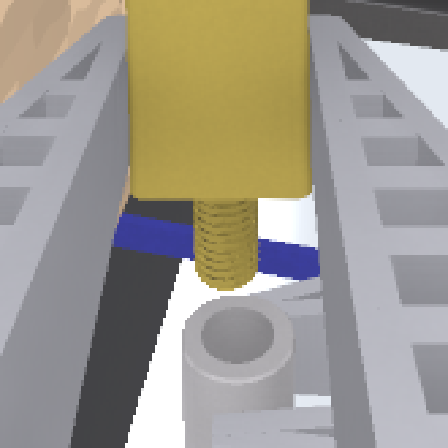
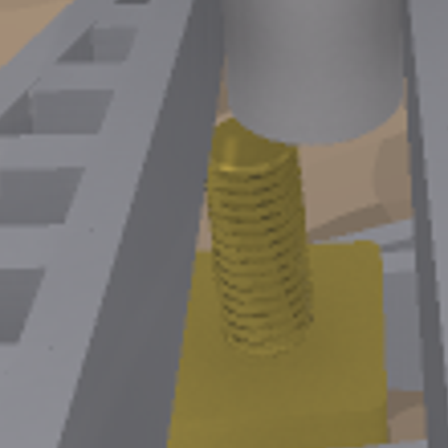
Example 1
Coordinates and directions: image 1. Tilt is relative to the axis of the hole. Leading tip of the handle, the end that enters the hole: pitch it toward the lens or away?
Toward the lens
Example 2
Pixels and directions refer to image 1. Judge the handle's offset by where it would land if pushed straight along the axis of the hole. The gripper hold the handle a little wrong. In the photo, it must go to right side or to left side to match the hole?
Right side
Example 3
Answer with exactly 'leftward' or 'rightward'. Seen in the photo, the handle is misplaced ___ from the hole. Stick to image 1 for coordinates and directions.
leftward
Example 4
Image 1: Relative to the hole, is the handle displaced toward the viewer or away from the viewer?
Away from the viewer
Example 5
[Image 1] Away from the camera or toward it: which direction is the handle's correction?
Toward the camera.
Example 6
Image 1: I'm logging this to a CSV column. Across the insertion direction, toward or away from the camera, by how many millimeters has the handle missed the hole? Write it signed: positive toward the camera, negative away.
-7.0
